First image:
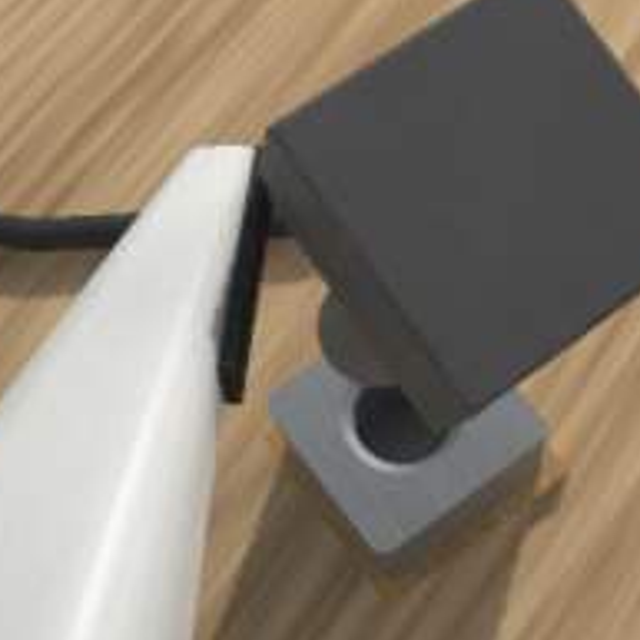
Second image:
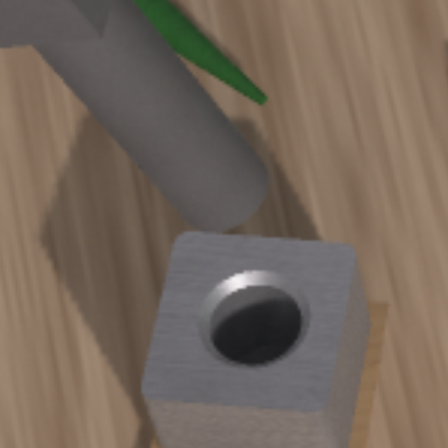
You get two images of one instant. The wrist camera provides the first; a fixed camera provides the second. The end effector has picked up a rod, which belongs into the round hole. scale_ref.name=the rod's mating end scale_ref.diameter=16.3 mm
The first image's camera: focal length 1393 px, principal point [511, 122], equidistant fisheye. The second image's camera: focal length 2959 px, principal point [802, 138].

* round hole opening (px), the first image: [402, 413]
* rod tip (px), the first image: [376, 327]
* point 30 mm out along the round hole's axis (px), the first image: [389, 356]
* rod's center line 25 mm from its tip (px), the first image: [401, 298]
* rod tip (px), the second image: [224, 190]
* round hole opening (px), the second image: [254, 319]
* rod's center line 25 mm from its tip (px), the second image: [158, 113]
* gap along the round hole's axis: 42 mm
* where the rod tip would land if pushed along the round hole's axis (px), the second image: [258, 315]
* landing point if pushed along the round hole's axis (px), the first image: [395, 413]

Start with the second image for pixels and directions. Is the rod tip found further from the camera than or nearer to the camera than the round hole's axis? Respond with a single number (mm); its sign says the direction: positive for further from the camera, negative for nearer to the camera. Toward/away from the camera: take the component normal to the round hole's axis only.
1

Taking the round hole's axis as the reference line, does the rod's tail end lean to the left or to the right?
left

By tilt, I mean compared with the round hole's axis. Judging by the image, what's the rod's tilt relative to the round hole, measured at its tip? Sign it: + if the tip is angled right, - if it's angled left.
15.6°

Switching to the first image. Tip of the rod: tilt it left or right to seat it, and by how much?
Right by 8.8°

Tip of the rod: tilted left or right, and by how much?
Left by 8.8°
